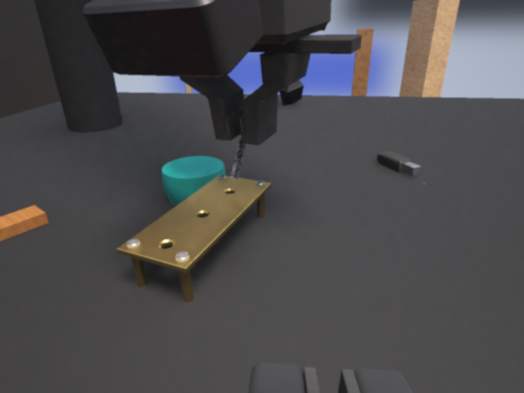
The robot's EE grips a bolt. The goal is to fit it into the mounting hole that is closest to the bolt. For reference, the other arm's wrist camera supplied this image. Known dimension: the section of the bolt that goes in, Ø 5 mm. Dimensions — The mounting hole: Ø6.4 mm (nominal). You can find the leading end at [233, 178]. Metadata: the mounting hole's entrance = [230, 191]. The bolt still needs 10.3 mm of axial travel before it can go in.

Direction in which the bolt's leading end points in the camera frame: [-0.26, 0.92, 0.30]
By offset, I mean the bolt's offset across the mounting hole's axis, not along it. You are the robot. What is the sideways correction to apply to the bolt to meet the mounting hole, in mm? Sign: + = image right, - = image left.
-3 mm
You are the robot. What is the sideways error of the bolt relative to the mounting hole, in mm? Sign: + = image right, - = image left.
+3 mm
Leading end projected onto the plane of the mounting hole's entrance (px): [234, 193]
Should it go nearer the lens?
No
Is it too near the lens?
Yes
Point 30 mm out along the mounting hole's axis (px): [227, 145]
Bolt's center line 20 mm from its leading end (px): [241, 146]
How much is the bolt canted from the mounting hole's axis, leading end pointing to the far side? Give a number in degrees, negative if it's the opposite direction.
-6.7
